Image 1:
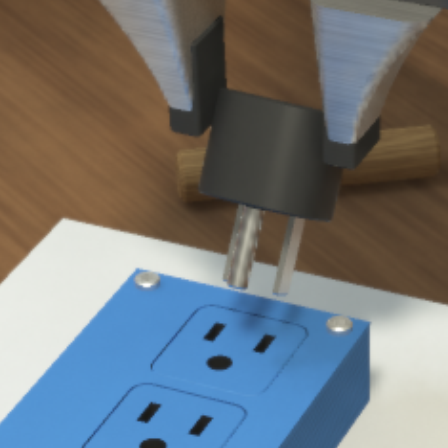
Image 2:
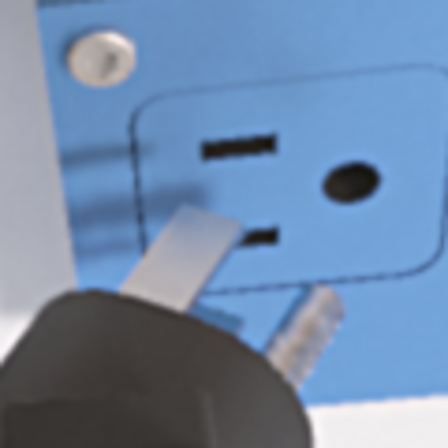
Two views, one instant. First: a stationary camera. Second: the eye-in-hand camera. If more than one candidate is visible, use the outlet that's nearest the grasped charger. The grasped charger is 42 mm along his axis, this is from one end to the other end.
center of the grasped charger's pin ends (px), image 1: x=246, y=288
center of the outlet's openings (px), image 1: x=230, y=349
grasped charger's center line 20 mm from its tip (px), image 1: x=265, y=201
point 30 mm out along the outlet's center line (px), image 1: x=226, y=237
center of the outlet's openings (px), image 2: x=292, y=189
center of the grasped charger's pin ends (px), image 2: x=265, y=281
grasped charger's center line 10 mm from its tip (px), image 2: x=218, y=352
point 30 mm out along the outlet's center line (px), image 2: x=329, y=420
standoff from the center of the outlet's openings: 14.8 mm
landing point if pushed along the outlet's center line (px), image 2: x=251, y=174
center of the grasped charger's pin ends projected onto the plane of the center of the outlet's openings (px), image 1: x=247, y=342

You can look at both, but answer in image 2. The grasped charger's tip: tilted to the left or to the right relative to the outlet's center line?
right

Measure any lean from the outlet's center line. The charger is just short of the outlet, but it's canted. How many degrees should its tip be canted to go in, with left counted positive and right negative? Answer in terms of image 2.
+31°

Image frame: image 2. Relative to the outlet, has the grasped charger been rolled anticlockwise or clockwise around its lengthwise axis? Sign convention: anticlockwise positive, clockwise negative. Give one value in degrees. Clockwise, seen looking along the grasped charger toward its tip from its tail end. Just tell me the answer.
-1

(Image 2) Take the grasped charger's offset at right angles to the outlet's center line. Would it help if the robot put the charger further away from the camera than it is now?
Yes

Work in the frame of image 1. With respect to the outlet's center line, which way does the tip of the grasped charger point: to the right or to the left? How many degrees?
14 degrees left

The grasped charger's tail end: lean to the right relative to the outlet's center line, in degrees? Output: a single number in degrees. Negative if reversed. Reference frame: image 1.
14

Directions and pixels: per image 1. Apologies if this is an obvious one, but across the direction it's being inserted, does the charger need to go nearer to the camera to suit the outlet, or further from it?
nearer

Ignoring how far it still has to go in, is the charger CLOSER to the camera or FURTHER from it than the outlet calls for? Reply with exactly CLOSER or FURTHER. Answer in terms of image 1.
FURTHER
